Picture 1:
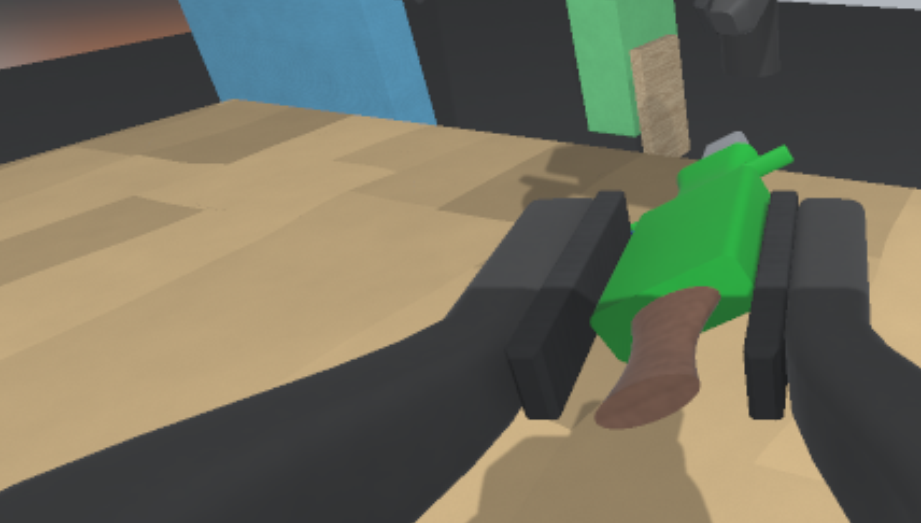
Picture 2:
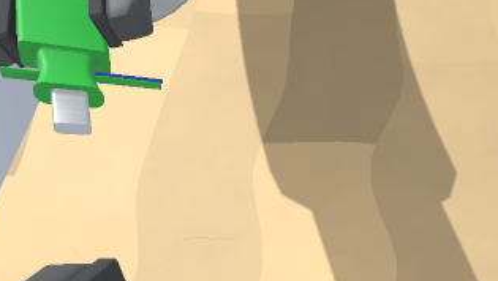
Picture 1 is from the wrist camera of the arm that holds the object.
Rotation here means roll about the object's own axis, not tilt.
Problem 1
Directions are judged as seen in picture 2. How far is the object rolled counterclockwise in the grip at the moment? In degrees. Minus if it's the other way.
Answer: -26
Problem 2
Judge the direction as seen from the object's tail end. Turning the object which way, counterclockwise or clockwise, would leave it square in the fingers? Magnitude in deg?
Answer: 26° clockwise
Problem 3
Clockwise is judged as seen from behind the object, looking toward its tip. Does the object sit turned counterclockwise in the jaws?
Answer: Yes
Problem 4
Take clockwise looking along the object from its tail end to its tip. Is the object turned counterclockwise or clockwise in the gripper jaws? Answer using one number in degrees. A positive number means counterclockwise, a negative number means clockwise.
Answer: 26
